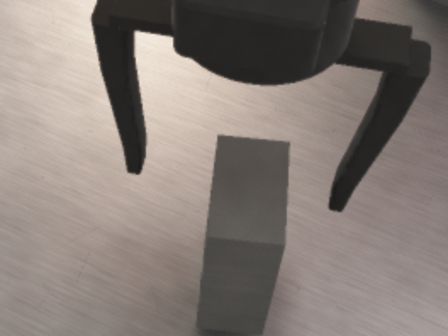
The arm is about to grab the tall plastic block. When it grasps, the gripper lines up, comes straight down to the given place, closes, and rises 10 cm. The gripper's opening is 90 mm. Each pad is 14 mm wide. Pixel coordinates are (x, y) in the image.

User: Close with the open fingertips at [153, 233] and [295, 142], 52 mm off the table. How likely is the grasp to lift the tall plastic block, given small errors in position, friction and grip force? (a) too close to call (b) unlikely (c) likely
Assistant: b
